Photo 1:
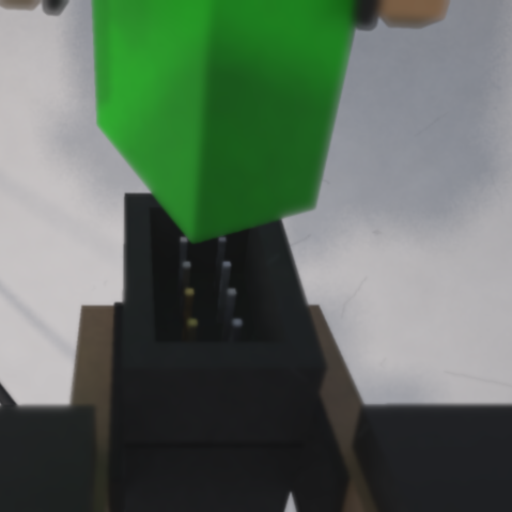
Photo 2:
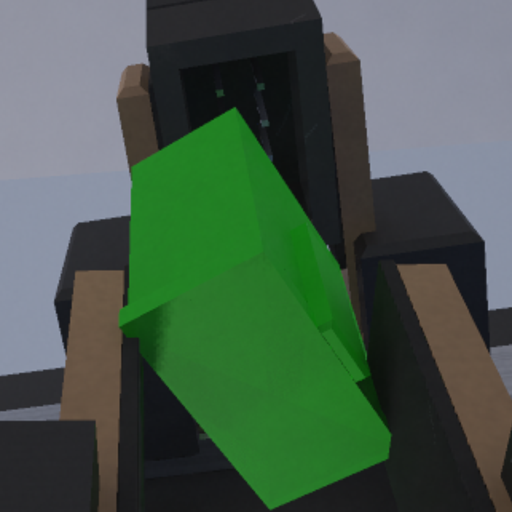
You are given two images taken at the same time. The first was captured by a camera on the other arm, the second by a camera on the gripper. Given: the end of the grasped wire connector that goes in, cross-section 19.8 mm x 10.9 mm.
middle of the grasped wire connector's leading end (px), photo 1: [195, 165]
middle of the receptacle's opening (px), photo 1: [209, 266]
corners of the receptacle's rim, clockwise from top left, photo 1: [149, 207], [252, 206], [287, 342], [154, 342]
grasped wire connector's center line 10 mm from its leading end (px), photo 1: [203, 55]
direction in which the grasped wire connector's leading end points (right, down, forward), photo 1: [0.00, 0.77, 0.64]
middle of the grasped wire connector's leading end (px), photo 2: [237, 215]
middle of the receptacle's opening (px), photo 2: [248, 150]
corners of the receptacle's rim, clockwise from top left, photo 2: [178, 69], [295, 50], [312, 225], [207, 240]
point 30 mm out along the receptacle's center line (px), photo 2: [285, 328]
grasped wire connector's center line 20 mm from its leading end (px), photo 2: [260, 351]
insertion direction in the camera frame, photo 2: [0.01, -0.50, 0.86]
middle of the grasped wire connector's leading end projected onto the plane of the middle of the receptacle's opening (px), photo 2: [228, 156]
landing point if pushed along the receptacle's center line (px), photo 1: [188, 268]
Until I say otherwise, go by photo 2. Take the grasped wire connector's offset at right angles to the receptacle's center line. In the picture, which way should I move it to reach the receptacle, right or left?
right
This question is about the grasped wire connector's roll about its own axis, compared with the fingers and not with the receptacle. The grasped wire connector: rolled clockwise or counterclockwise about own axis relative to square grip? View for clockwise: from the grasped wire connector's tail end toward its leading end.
counterclockwise
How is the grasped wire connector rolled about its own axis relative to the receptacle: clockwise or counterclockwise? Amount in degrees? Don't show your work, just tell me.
counterclockwise, 23°
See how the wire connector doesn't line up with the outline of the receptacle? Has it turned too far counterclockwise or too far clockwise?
counterclockwise
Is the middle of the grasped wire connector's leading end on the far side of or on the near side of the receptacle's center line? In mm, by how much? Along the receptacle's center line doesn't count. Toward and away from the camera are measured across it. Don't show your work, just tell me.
far side, 0.2 mm
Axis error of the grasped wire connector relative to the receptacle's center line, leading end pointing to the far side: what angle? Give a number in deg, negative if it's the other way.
0
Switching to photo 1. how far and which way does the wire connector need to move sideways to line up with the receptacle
2.1 mm right
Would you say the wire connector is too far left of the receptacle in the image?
Yes
